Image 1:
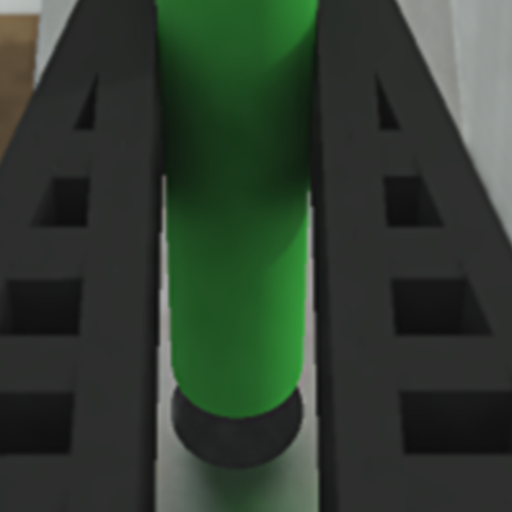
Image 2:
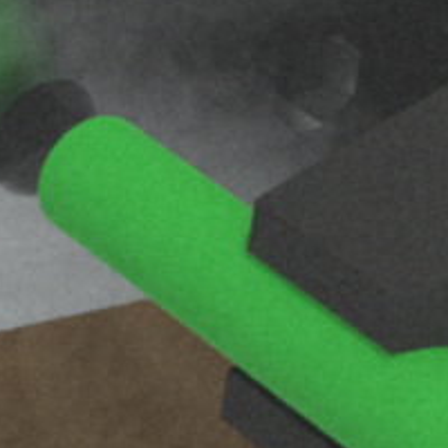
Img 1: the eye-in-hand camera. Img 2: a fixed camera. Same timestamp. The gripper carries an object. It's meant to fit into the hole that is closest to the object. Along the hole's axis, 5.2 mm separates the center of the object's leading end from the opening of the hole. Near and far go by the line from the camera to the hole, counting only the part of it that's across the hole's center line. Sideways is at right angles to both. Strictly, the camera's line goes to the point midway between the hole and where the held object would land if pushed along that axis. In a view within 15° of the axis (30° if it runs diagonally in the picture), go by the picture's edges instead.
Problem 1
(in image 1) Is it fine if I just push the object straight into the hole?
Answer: Yes. It's lined up and straight, so push it straight in.
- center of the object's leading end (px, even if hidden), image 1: (237, 369)
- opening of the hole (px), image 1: (236, 409)
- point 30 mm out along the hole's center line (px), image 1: (236, 155)
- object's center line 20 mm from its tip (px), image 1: (236, 200)
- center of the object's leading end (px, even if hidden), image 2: (80, 166)
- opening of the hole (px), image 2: (43, 138)
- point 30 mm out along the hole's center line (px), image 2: (279, 312)
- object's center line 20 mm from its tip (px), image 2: (239, 282)
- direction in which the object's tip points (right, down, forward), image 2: [-0.44, -0.48, 0.75]
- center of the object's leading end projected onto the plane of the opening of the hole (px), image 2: (42, 138)
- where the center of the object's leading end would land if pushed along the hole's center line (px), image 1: (237, 408)
